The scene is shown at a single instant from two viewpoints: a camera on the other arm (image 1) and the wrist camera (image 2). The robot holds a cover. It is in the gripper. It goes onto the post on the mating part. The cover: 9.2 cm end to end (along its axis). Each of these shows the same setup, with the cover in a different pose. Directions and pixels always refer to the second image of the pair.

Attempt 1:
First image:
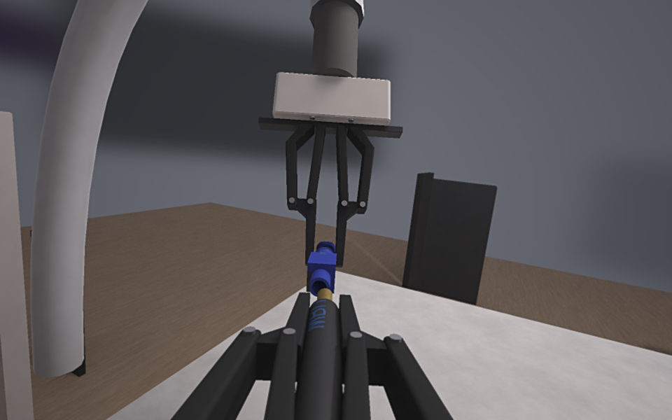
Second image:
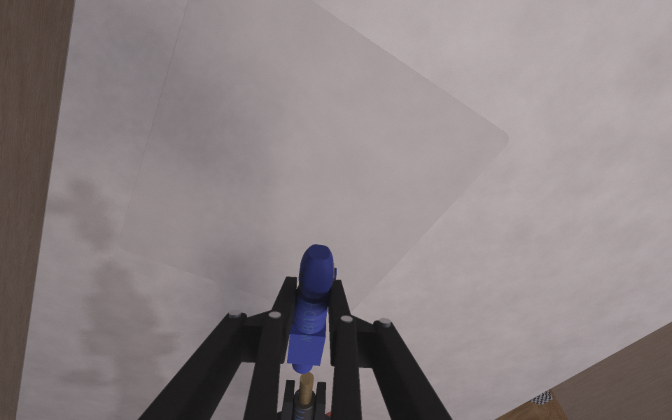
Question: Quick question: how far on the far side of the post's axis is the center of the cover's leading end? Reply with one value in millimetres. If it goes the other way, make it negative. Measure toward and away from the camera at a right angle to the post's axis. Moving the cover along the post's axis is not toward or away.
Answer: 0

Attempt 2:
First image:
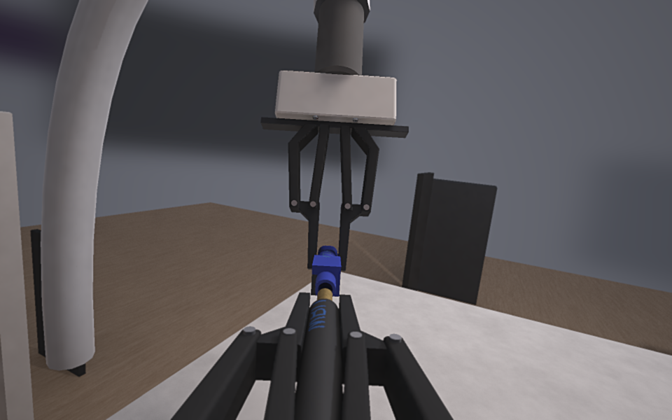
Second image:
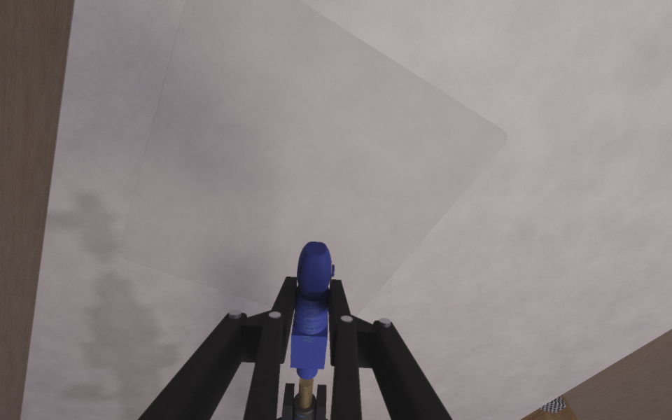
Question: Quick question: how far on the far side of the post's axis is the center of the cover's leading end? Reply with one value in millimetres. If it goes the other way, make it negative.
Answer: 0

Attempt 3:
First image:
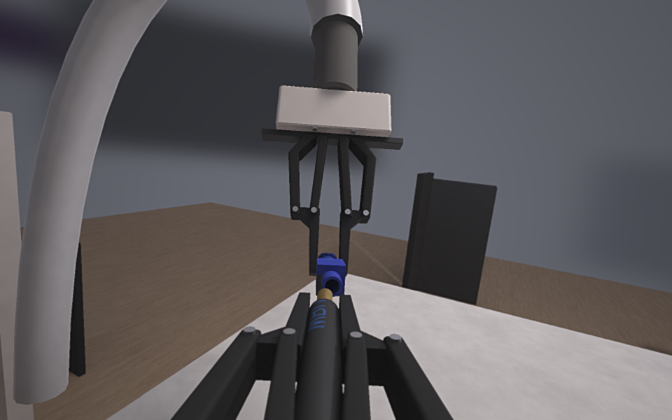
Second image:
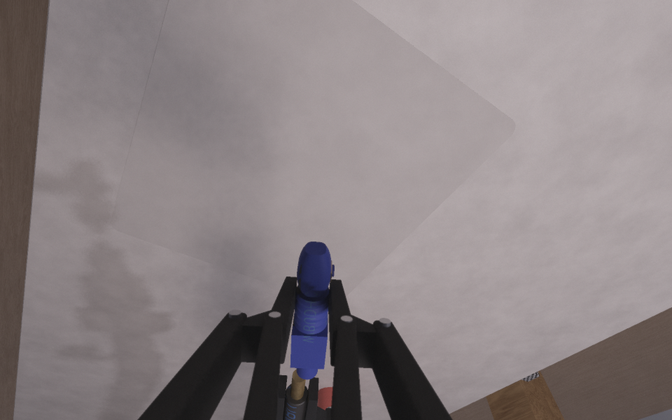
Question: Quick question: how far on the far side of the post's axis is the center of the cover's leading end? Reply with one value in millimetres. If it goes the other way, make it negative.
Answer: -2
